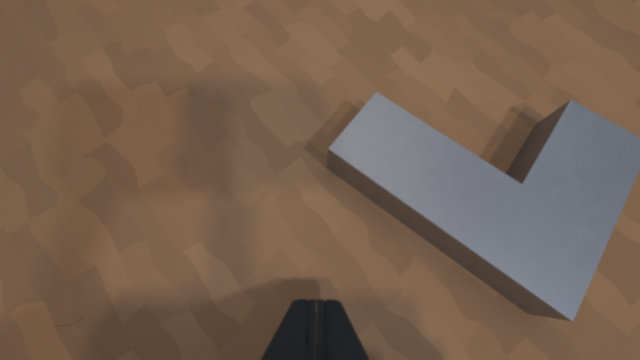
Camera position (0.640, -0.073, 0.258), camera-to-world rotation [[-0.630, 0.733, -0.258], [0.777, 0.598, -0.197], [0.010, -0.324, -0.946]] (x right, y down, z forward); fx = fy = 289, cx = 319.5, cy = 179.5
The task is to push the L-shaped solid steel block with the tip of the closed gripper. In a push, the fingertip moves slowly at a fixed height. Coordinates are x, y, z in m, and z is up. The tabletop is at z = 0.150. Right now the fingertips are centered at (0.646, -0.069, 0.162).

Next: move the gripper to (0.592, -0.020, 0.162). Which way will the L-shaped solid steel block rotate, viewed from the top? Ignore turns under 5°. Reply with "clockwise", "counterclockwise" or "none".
counterclockwise

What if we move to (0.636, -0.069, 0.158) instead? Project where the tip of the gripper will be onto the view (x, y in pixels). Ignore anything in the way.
(335, 275)

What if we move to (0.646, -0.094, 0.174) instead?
(249, 248)

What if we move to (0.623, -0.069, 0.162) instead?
(362, 243)

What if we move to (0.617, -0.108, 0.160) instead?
(285, 163)
